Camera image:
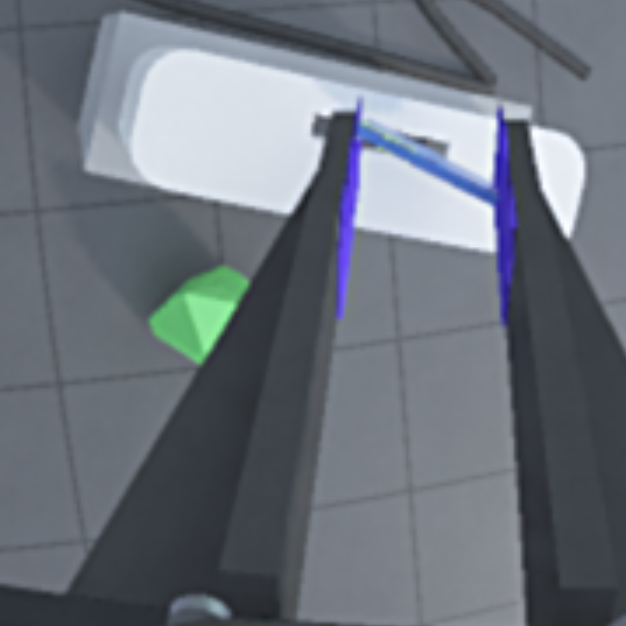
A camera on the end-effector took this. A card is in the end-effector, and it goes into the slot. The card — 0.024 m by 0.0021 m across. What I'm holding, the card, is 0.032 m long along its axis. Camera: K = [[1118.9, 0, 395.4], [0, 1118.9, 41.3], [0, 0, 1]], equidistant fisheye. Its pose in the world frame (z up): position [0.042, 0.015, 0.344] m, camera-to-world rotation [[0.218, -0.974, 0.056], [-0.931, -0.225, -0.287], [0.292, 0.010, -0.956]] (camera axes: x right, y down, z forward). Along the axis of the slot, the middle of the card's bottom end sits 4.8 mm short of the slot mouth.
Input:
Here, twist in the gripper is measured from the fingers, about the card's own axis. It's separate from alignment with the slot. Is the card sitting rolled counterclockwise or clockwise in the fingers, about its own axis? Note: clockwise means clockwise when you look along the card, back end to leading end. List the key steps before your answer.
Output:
Across its leading end, its midline runs from (366, 122) to (484, 184)
Square in the fingers, that would run from (358, 150) to (492, 156)
So it's rolled about 25° clockwise
So: Clockwise
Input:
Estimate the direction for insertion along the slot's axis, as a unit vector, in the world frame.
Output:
[0.00, 0.00, -1.00]
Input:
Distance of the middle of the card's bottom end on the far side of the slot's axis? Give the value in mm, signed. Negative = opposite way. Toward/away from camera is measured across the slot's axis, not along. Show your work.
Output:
Leading end at (425, 153), slot at (380, 139)
Gap along the axis ≈ 4.8 mm
Pushed straight in, it lands at (417, 151)
Its miss has a component of 38.0 px away from the camera
Scale that way ≈ 5.22 px/mm
Offset = 38.0 / 5.22 = 7.3 mm
So: 7.3
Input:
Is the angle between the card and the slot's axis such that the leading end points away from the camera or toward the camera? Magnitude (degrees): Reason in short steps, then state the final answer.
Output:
If it were straight, the card would be seen about 20° from end-on
It's seen about 3° from end-on
Its back end leans 20 - 3 = 17° toward the camera, so its leading end points away from the camera
So: Away, 17 degrees
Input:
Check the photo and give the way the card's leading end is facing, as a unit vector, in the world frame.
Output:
[0.02, -0.31, -0.95]
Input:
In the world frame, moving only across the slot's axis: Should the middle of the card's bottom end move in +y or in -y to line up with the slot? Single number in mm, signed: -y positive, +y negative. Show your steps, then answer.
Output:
Move down in the image ≈ 0.1 mm, along [-0.99, 0.11, 0.00]
Move away from the camera ≈ -7.3 mm, along [-0.11, -0.99, 0.00]
y: 0.1 × 0.11 + -7.3 × -0.99 = 7.2 mm
So: -7.2
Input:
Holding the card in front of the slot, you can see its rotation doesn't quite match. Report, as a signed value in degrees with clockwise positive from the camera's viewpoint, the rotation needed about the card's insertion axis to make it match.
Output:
-15 degrees
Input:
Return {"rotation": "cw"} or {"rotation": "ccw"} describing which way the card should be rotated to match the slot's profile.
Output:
{"rotation": "ccw"}
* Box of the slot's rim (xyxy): [309, 113, 449, 164]
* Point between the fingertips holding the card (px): (428, 143)
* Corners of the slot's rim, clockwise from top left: (314, 113), (449, 142), (444, 164), (309, 136)
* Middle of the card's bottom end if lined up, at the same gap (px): (388, 142)
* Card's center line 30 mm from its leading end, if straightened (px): (487, 174)
